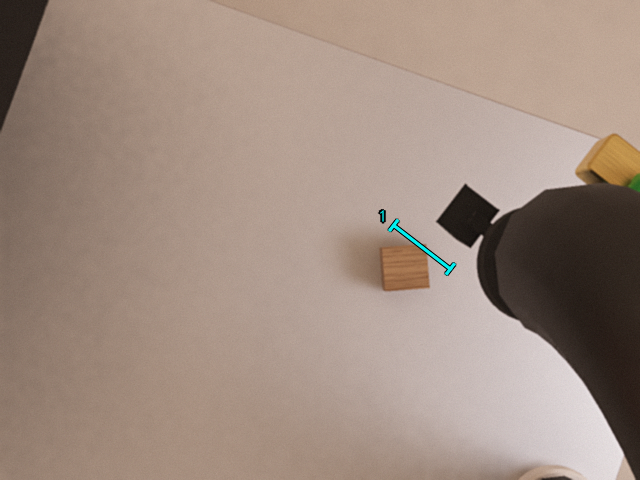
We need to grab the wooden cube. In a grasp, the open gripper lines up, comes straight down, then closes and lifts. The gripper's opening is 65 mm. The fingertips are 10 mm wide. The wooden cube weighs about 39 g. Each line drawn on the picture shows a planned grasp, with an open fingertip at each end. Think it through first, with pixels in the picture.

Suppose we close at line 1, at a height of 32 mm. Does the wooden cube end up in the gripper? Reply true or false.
Open fingertips: (393, 225) and (450, 269)
Way in: clear.
The fingers overlap it by 8 mm from their tips.
They meet a corner or a slope.
That's too steep for friction to hold.
Answer: false
